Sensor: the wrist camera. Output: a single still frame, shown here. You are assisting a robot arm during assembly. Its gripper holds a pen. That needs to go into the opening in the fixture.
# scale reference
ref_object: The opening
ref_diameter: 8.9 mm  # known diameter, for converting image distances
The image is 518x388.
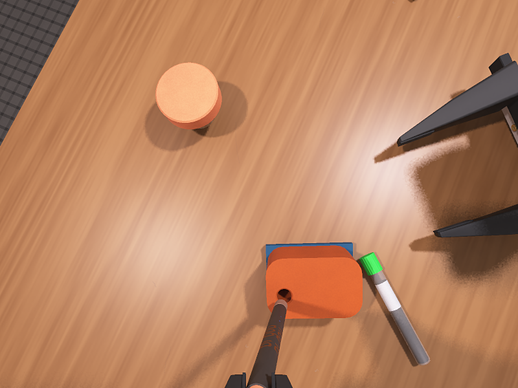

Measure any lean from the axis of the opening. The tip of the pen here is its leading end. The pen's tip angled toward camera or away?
away
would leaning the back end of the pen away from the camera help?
yes
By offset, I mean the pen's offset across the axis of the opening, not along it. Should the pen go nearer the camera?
Yes
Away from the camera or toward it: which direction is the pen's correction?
Toward the camera.
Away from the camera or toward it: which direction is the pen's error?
Away from the camera.
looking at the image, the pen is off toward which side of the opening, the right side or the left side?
the left side
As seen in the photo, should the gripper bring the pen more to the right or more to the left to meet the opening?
It should bring it more to the right.
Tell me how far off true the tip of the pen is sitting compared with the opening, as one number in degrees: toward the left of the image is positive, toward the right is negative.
-4°
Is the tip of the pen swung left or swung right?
It's swung right.
